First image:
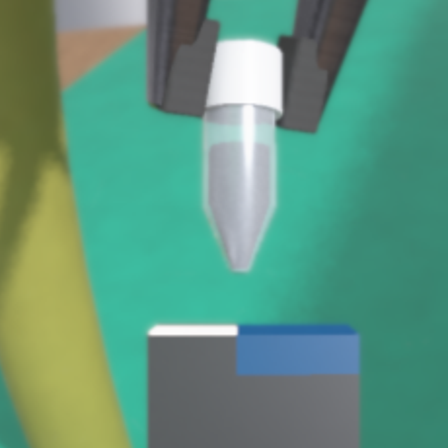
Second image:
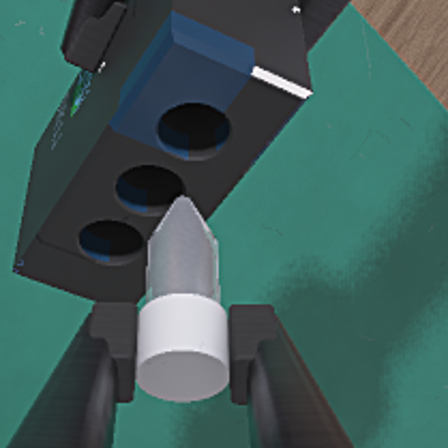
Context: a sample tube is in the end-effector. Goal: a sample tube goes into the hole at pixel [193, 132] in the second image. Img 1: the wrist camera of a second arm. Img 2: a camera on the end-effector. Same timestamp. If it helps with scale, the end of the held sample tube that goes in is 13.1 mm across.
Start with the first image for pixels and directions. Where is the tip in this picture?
x=239, y=272
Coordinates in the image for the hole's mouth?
x=254, y=328
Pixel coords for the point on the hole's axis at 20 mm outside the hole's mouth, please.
x=254, y=210
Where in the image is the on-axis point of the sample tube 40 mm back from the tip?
x=239, y=60
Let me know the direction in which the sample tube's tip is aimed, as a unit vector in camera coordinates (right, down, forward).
[0.00, 1.00, -0.04]
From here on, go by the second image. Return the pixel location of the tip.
x=183, y=202
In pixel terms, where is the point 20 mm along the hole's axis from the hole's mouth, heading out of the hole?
x=193, y=205
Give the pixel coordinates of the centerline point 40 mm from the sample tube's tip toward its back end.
x=182, y=371
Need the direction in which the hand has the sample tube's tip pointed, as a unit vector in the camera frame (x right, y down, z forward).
[-0.01, -0.63, 0.78]
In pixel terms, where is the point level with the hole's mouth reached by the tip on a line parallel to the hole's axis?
x=183, y=166
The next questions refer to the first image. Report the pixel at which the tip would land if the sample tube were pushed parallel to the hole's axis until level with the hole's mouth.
x=239, y=329
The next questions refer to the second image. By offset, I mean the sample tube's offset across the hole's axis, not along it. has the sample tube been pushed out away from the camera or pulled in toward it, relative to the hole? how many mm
pushed out away from the camera, 9.2 mm
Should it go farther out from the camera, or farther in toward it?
Farther in toward the camera, 9.2 mm.
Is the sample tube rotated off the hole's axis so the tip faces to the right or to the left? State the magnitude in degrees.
0°
